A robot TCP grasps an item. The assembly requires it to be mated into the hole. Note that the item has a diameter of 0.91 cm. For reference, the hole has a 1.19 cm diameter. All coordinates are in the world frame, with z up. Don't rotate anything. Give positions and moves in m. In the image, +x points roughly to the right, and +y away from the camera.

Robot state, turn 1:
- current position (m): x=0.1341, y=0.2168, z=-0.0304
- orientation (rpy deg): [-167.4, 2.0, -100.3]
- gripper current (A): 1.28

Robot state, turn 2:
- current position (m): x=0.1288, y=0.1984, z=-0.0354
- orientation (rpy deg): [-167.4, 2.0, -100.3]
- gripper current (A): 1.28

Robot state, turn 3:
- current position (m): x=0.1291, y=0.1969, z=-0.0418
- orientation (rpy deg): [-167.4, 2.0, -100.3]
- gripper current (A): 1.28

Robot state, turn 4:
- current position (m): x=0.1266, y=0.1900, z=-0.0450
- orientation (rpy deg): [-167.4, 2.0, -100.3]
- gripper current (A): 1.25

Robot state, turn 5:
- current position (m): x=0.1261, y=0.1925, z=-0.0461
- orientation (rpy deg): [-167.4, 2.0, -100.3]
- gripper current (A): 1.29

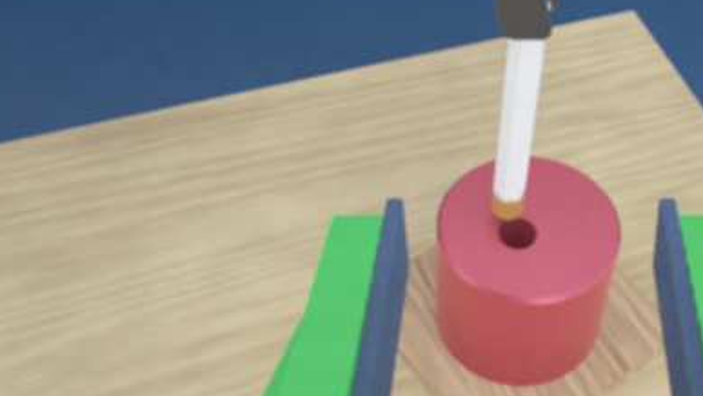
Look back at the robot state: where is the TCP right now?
x=0.1261, y=0.1925, z=-0.0461
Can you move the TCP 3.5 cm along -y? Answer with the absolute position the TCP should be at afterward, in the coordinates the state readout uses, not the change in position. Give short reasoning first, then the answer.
Now at x=0.1261, y=0.1925, z=-0.0461
Move by x=0.0000, y=-0.0350, z=0.0000
x: 0.1261 + 0.0000 = 0.1261
y: 0.1925 - 0.0350 = 0.1575
z: -0.0461 + 0.0000 = -0.0461
Answer: x=0.1261, y=0.1575, z=-0.0461
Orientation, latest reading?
[-167.4, 2.0, -100.3]
